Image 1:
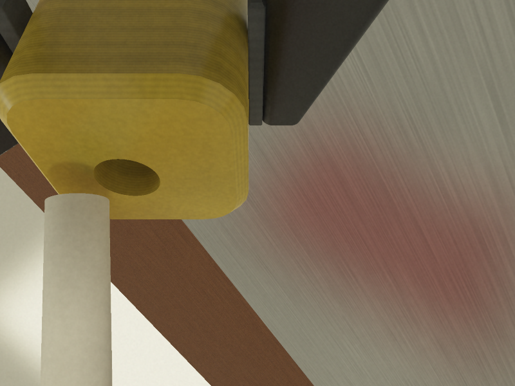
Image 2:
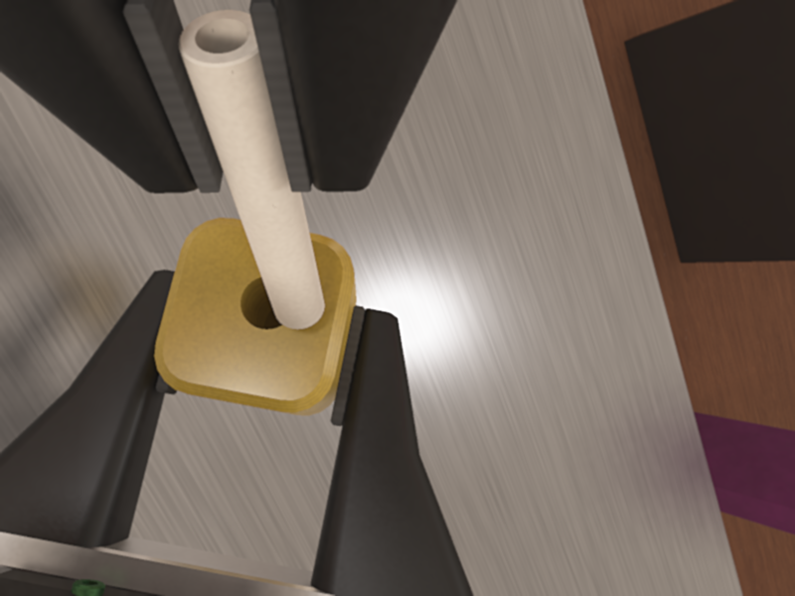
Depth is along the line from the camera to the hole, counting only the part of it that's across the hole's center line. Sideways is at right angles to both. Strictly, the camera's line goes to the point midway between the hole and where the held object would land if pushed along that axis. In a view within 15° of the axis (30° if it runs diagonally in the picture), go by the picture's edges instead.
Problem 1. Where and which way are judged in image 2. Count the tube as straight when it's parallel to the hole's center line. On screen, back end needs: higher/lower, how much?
Lower, 18°
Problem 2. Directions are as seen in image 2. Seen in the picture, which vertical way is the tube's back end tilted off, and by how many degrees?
Up, 18°
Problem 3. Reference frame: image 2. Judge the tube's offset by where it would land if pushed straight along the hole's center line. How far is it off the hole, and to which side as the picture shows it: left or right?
5.9 mm to the right
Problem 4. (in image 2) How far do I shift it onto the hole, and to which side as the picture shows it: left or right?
5.9 mm to the left
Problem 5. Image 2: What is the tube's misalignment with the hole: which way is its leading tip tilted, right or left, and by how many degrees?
Right, 3 degrees
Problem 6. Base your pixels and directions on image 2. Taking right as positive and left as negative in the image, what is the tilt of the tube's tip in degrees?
3°
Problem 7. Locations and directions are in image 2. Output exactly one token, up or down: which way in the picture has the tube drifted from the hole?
down
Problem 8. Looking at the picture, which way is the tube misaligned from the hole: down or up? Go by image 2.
Down
